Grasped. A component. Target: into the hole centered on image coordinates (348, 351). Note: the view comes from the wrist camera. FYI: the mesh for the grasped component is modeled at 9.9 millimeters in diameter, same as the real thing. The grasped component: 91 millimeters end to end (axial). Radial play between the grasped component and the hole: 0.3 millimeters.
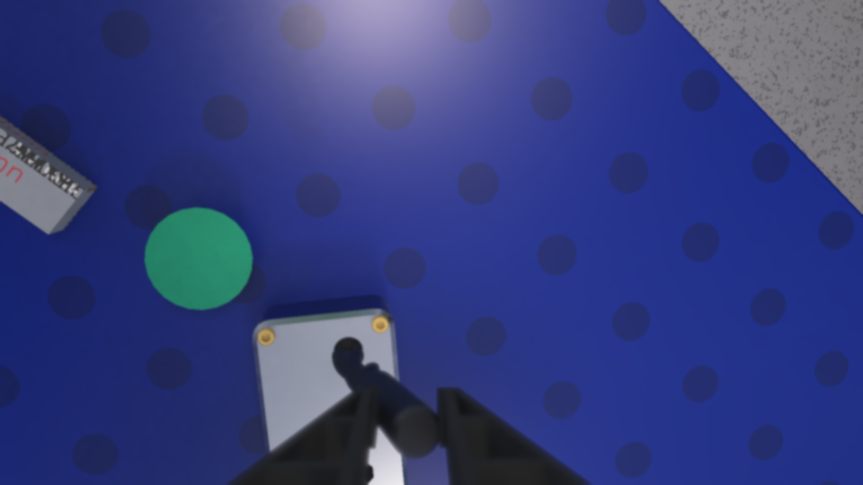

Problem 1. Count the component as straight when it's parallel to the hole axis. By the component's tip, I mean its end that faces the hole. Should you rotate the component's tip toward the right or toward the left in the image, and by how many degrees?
Toward the right, 8.0°
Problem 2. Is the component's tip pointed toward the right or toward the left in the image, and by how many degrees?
Toward the left, 8.0°
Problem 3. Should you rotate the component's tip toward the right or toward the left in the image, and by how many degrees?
Toward the right, 8.0°
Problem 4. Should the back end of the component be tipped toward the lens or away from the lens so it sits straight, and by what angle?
Away from the lens, 8.8°
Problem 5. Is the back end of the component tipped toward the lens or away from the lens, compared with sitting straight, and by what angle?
Toward the lens, 8.8°
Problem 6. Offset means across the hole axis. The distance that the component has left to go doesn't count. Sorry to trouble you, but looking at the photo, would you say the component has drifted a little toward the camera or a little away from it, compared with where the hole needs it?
toward
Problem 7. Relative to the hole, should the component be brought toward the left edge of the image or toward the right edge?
It should be brought toward the right edge.
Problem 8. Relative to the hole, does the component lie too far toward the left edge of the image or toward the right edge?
It lies too far toward the left edge.
